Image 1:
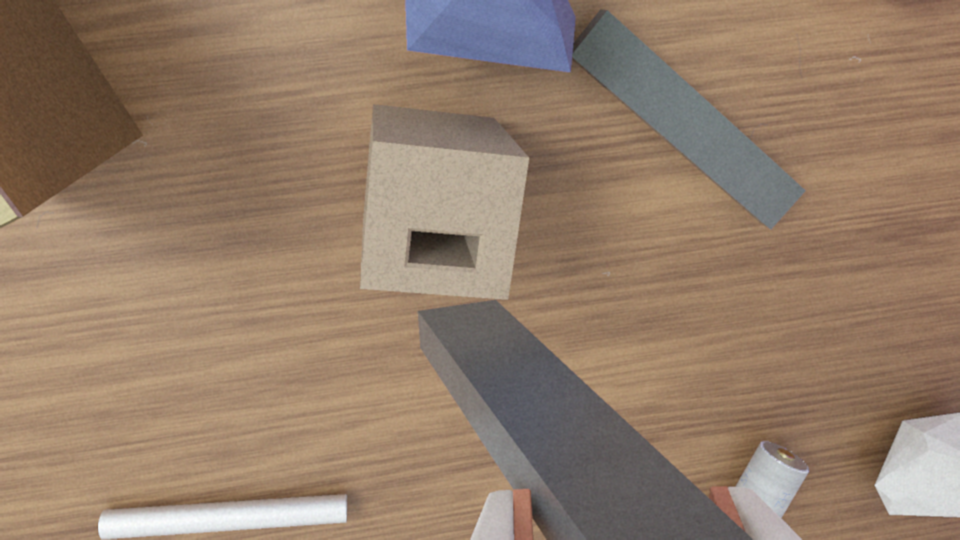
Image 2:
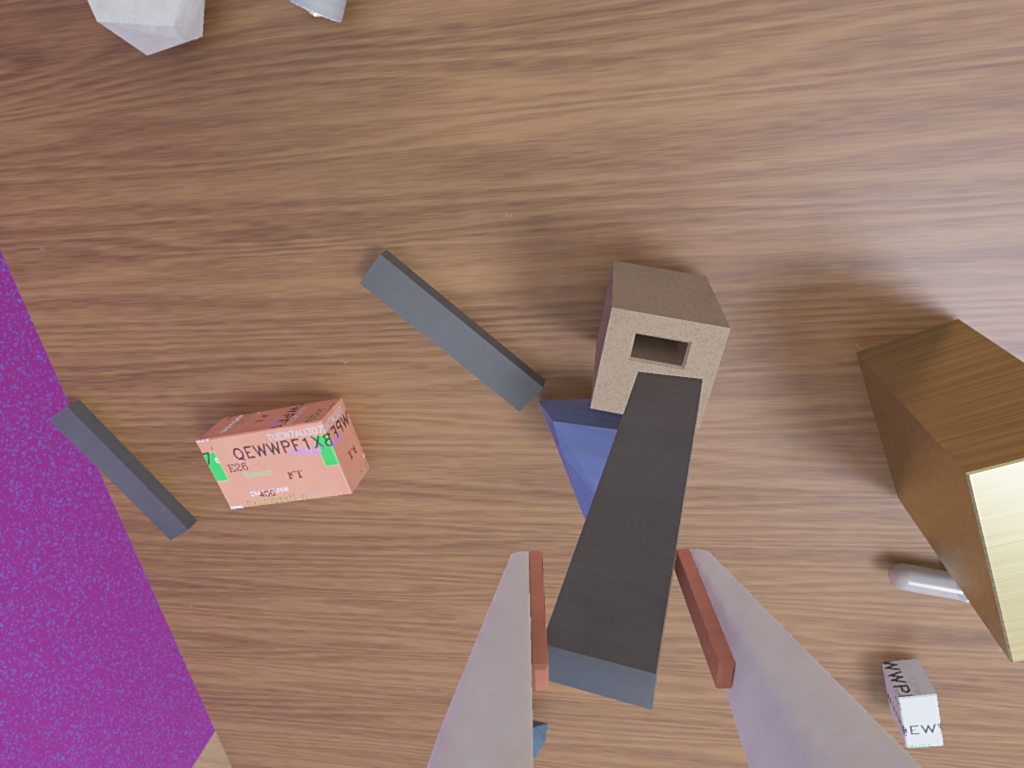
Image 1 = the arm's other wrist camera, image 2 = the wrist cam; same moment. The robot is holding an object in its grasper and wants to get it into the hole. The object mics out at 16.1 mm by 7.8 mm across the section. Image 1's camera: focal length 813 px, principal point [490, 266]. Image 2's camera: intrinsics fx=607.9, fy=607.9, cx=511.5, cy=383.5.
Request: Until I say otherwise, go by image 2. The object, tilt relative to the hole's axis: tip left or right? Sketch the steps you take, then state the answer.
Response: Tip at [668, 388]
50 mm back along its center line: [637, 511]
If it were straight, that would be at [688, 505]
The difference has a component of 51.0 px left
At about 5.43 px/mm, that's 51.0 / 5.43 = 9.4 mm
Its tail end leans asin(9.4 / 50) = 11° that way, so its tip points right
Answer: right

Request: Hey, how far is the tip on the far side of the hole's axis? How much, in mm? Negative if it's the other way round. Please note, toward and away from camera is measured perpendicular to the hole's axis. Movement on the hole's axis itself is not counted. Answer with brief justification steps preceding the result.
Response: Image 2: tip at [668, 388], hole at [659, 350]
Image 1: tip at [458, 323], hole at [444, 250]
Let g be the gap along the axis, d the offset away from image 2's camera, and s the offset to the right in image 2
s ≈ 1.0 mm
In image 2 it looks 10.0 mm out along the axis: 0.38 g + 0.92 d - 0.01 s = 10.0
In image 1 it looks 14.8 mm out along the axis: 0.32 g - 0.95 d + 0.02 s = 14.8
Solving: g = 35.3 mm, d = -3.7 mm
Answer: -3.7

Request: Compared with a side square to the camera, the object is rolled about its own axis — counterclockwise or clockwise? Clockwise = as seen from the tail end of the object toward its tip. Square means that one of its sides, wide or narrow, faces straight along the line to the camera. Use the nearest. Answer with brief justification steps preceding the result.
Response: Across its tip, its midline runs from [637, 384] to [701, 392]
Square to the camera, that would run from [637, 381] to [700, 396]
So it's rolled about 8° counterclockwise
Answer: counterclockwise

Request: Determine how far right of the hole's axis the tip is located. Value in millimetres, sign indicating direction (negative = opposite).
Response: 1.0

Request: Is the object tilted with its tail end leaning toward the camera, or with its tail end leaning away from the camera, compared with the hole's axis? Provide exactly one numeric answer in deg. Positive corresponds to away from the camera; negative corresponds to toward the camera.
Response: 1

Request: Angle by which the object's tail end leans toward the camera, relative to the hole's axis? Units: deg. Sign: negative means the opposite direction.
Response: -1

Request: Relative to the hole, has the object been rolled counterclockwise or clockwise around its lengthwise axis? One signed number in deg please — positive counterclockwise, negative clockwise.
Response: 9

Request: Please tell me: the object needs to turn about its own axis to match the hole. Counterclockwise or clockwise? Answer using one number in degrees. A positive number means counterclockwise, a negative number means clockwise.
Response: -9
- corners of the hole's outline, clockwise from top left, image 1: [411, 231], [480, 237], [476, 269], [408, 264]
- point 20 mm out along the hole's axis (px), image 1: [451, 279]
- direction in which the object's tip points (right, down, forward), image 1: [-0.31, -0.25, 0.92]
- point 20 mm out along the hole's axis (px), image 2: [663, 377]
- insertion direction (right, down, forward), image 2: [0.16, -0.43, 0.89]
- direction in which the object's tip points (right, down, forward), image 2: [0.33, -0.47, 0.82]
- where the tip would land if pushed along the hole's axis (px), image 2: [660, 339]
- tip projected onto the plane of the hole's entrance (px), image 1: [444, 265]

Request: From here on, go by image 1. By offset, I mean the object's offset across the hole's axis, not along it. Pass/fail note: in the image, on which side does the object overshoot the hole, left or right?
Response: Left

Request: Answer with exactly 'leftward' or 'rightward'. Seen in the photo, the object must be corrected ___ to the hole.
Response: rightward
